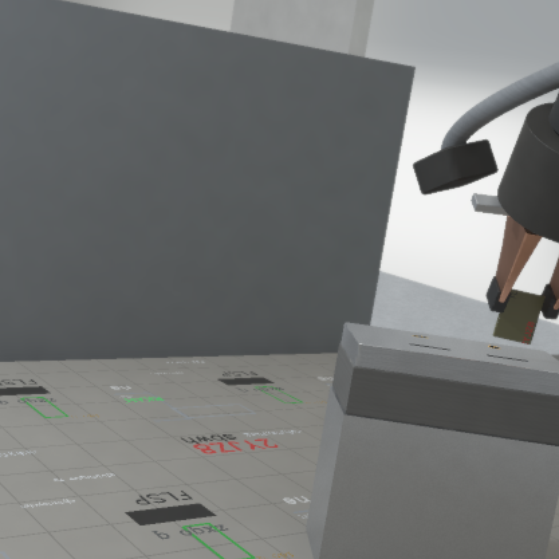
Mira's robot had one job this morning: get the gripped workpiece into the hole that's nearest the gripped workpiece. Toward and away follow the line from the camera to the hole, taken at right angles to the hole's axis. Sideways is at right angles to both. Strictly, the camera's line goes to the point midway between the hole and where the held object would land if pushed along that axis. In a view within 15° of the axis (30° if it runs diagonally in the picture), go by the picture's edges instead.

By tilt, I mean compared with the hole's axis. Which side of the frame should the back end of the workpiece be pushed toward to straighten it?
Left

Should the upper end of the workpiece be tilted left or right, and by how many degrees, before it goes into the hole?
Left, 5 degrees
